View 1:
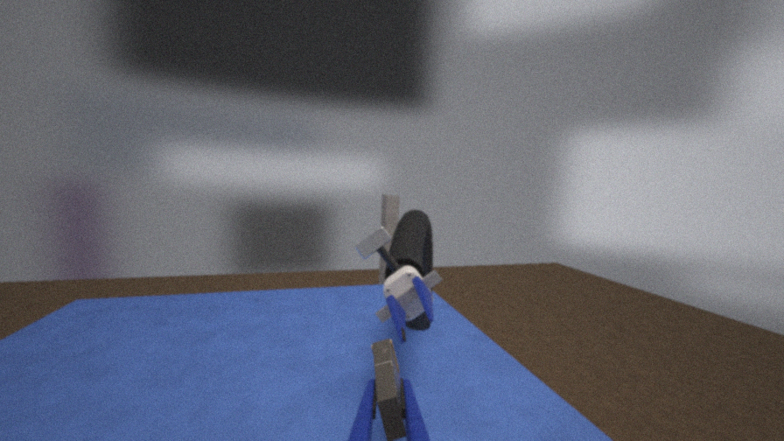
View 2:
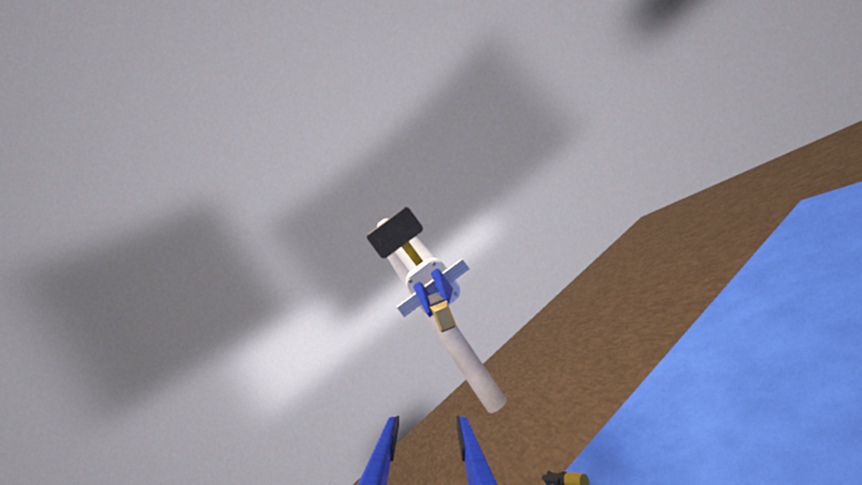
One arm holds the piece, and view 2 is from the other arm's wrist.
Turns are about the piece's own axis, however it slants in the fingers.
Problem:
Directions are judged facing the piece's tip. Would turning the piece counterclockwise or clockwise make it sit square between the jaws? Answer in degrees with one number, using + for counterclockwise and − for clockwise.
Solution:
15

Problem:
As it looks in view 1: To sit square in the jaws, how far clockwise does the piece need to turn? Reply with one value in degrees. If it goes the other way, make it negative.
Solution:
15

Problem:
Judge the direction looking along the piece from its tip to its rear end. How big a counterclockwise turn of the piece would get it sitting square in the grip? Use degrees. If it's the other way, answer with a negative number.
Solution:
15

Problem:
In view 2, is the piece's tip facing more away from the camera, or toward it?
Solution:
toward

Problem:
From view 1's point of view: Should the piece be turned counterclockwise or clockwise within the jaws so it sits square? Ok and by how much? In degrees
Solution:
15 degrees clockwise

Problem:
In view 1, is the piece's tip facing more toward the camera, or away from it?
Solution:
away
